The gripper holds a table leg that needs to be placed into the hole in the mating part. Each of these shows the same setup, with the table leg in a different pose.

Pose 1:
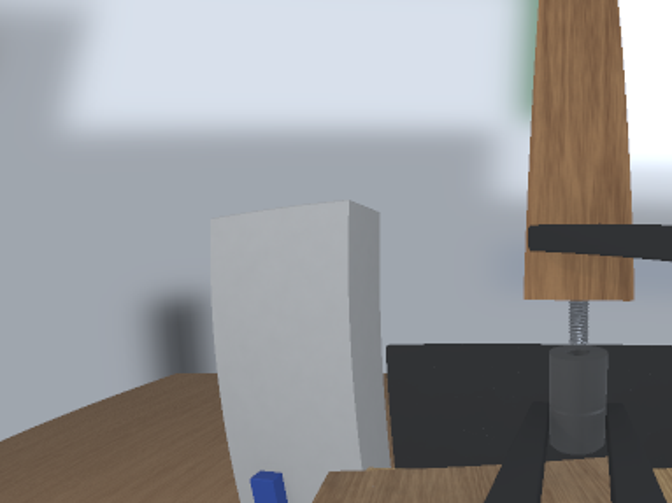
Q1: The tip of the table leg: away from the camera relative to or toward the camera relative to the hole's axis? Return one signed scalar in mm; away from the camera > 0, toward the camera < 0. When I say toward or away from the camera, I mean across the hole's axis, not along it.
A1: 0.0
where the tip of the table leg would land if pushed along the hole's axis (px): [578, 352]

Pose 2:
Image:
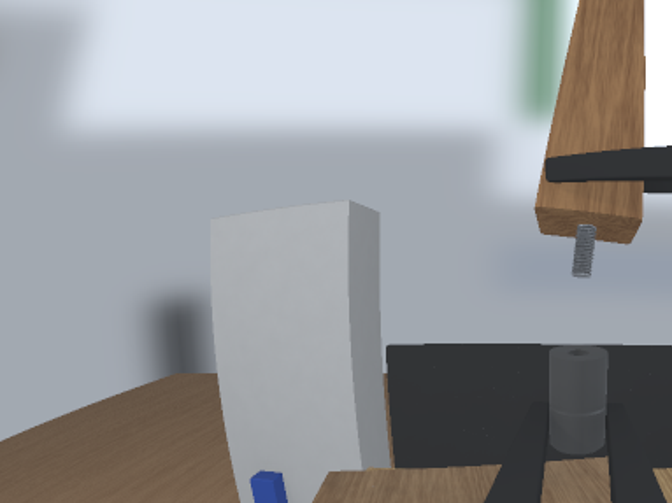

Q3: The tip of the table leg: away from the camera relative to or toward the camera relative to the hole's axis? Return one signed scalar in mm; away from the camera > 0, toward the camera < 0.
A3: 1.4
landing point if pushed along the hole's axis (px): [580, 351]

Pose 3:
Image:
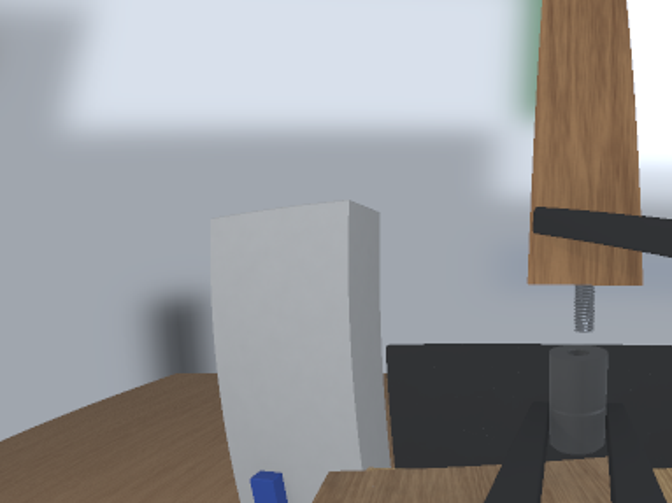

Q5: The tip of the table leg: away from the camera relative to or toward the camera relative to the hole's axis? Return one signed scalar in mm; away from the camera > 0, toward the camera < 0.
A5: -3.9
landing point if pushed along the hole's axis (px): [583, 355]

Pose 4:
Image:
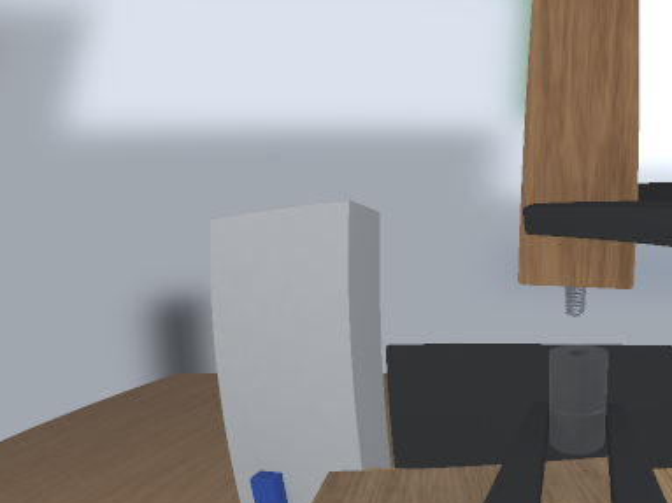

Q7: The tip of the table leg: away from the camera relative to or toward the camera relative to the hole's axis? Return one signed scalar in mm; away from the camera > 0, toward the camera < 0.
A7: -0.4
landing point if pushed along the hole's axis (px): [574, 352]

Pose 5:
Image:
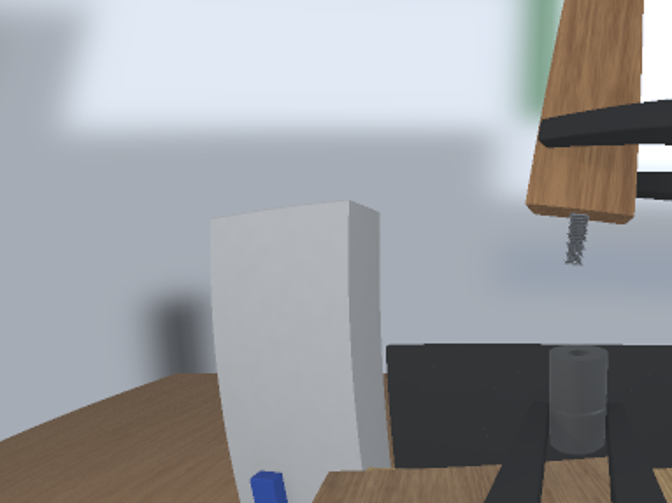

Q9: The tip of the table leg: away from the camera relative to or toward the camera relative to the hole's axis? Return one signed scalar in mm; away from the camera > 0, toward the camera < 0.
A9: 3.6
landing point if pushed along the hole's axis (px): [573, 348]

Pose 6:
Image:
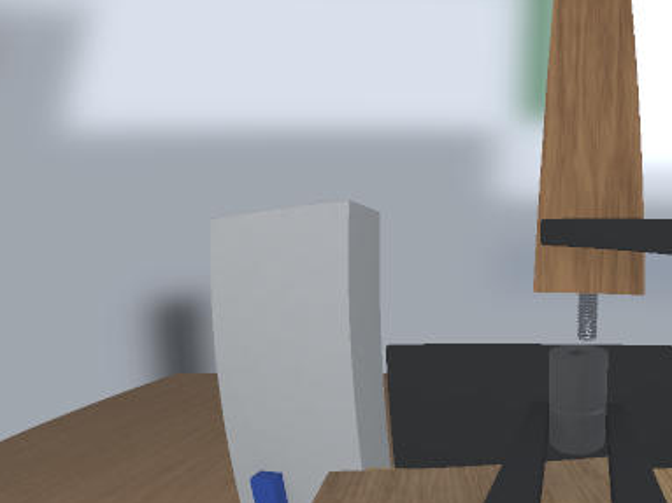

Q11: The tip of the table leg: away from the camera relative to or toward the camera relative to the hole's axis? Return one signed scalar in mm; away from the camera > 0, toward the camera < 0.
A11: -1.0
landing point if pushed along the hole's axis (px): [586, 353]

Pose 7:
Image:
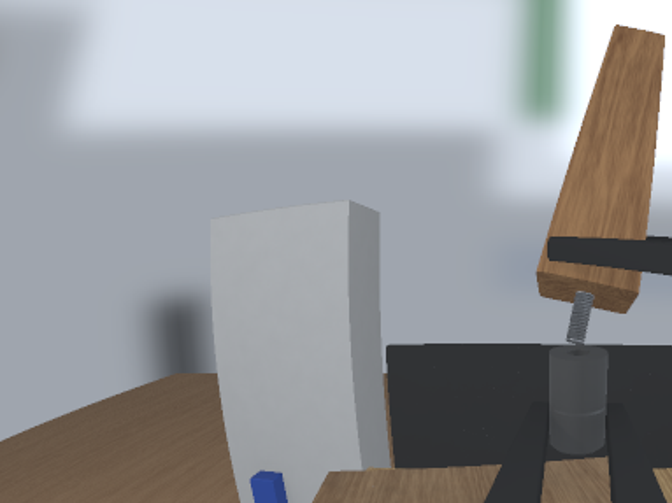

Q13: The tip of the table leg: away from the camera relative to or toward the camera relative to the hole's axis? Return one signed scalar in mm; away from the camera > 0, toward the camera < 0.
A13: 0.5
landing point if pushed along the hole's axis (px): [574, 351]

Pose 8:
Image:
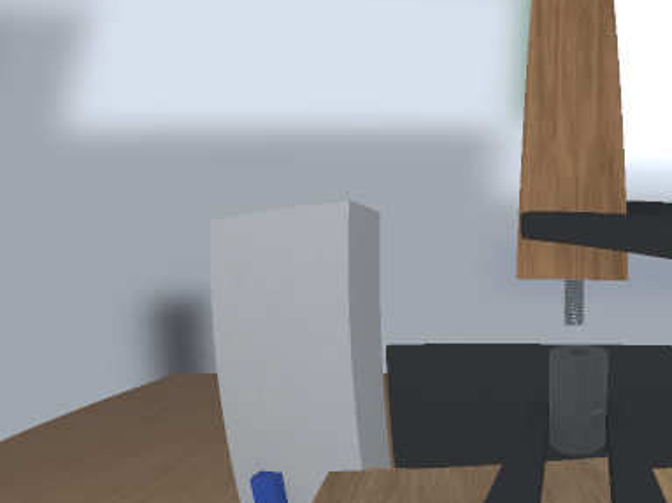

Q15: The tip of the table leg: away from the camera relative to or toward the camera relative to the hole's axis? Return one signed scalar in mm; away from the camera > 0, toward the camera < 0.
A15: -0.2
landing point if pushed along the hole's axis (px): [573, 352]
